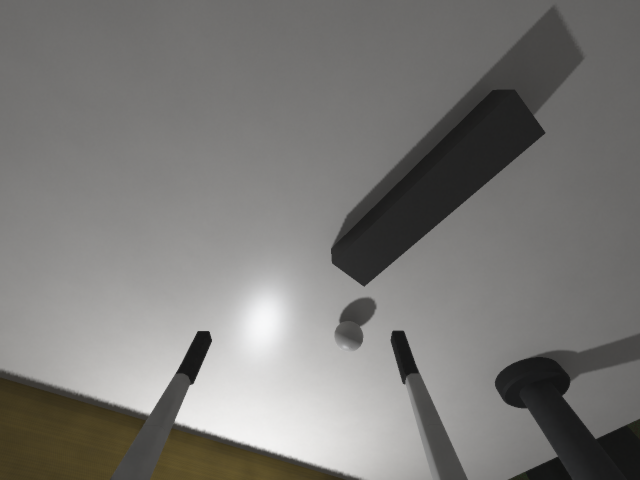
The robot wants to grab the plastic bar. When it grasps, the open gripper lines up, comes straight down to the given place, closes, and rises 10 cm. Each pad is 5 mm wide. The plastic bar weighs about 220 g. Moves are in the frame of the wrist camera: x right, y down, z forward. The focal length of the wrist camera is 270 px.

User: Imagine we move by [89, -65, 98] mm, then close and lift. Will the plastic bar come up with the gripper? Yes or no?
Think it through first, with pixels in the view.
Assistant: Open fingertips: [355, 222] and [461, 222]
Their height above the table: 30 mm
Way in: clear.
Between the pads: nothing. They close 3 mm short of it.
Answer: No

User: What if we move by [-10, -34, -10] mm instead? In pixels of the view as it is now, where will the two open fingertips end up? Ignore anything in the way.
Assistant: [181, 272] and [375, 272]

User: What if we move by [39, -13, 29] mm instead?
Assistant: [290, 298] and [440, 297]

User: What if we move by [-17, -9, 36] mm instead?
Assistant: [207, 302] and [351, 302]

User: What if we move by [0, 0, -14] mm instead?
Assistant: [199, 346] and [398, 345]
